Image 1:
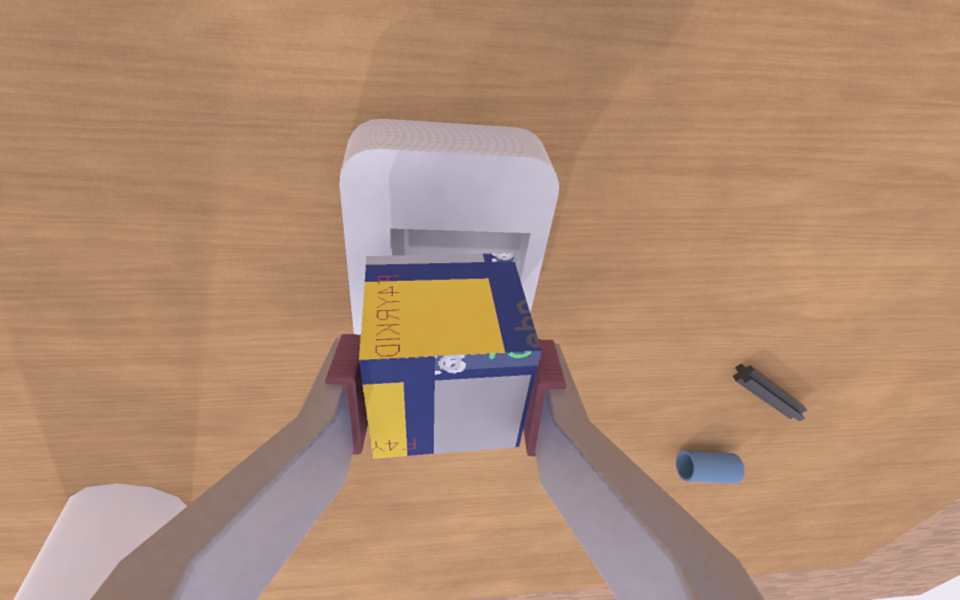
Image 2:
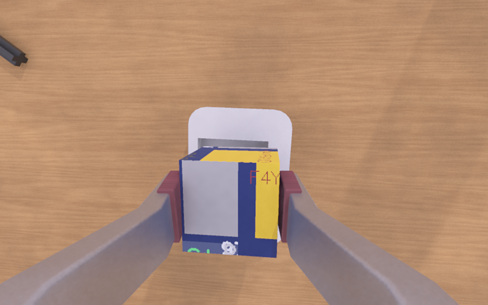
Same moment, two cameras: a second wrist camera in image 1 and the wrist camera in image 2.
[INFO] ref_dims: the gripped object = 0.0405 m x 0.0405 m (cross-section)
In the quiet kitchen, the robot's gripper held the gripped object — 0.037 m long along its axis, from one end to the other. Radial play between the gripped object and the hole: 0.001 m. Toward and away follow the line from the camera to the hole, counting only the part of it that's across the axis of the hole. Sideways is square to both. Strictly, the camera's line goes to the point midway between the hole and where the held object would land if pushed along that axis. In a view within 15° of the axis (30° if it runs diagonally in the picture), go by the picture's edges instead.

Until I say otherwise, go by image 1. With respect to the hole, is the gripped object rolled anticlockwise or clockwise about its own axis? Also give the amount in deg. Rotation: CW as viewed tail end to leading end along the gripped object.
Anticlockwise, 2°
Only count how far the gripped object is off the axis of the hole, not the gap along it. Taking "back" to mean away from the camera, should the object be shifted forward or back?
back
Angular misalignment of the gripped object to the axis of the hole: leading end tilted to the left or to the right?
Left
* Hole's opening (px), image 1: x=456, y=285
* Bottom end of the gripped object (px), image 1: x=439, y=307
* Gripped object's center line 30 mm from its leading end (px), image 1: x=447, y=386
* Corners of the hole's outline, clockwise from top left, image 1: x=389, y=228, x=530, y=233, x=510, y=330, x=392, y=330
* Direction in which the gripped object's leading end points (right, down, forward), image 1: [-0.13, -0.67, 0.73]
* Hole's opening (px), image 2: x=231, y=174
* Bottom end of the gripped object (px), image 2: x=239, y=182
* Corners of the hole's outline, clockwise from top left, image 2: x=197, y=137, x=268, y=141, x=264, y=209, x=197, y=204
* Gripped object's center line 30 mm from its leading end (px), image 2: x=231, y=203
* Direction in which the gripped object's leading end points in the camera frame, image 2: [0.11, -0.17, 0.98]
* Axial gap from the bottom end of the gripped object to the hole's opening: 12 mm
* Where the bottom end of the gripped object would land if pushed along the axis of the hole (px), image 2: x=241, y=176
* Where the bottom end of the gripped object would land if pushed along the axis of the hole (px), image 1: x=438, y=281
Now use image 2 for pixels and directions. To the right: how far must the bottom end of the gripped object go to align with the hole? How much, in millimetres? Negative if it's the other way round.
-6
